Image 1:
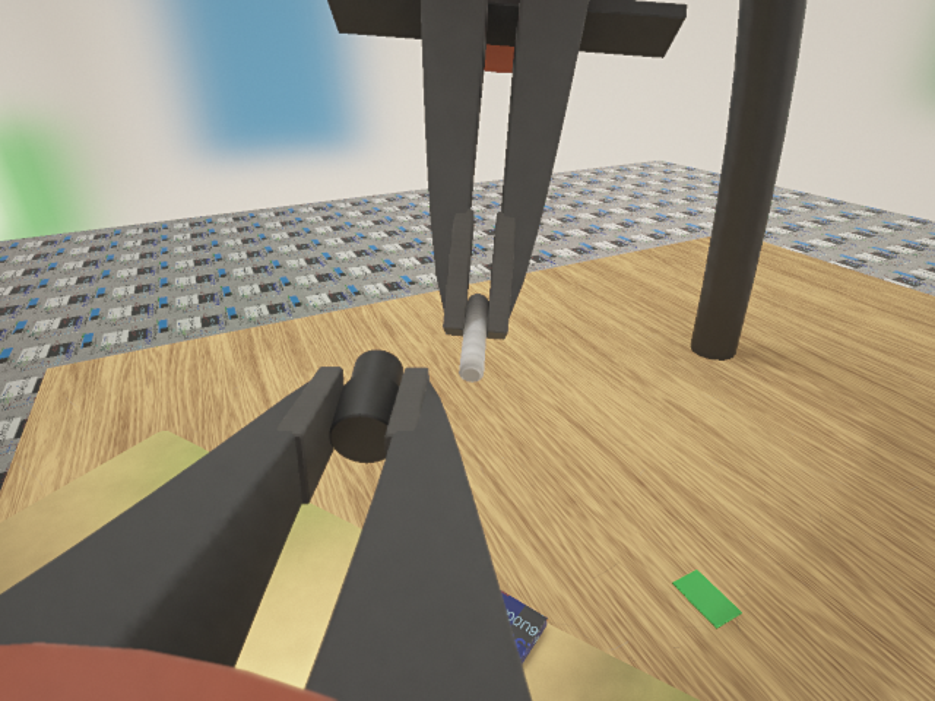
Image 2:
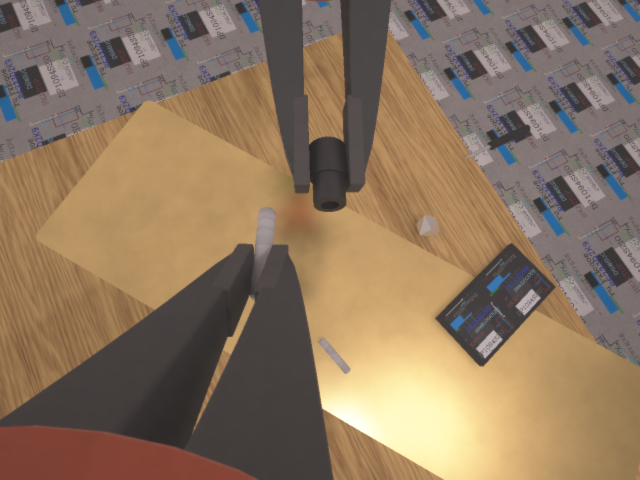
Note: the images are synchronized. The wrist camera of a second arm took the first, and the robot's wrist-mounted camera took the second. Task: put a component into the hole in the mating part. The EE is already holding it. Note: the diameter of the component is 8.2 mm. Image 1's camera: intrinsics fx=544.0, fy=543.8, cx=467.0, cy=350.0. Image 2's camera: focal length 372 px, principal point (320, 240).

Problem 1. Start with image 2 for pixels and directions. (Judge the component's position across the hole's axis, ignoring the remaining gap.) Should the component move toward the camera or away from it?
toward
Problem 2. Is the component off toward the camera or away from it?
away
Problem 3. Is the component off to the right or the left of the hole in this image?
The left
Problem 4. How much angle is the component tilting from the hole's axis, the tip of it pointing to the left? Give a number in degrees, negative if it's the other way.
-4
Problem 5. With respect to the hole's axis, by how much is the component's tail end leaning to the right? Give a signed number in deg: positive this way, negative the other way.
-4
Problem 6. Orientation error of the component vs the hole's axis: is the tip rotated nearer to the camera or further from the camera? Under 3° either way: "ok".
Further
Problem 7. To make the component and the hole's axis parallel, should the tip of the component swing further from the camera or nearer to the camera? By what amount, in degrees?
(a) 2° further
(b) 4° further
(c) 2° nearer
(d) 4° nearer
d
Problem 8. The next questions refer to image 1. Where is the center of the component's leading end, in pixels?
(471, 375)
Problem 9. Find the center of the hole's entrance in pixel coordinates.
(379, 368)
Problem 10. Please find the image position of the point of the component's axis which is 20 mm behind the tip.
(474, 338)
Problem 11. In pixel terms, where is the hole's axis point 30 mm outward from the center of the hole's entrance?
(389, 320)
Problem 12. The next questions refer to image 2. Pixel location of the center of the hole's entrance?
(330, 205)
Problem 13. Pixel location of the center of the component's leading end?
(267, 209)
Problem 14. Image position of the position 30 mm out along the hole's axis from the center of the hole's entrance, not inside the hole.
(333, 265)
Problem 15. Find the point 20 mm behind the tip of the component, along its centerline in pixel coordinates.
(263, 248)
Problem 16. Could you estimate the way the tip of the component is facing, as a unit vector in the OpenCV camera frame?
[0.02, -0.91, 0.42]
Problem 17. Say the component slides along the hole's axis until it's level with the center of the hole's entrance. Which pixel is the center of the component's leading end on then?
(267, 209)
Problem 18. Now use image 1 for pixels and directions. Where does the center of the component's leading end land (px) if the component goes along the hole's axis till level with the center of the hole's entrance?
(471, 376)
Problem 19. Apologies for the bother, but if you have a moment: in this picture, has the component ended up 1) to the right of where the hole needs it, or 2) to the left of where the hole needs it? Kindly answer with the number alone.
1
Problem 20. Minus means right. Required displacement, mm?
30.0 mm
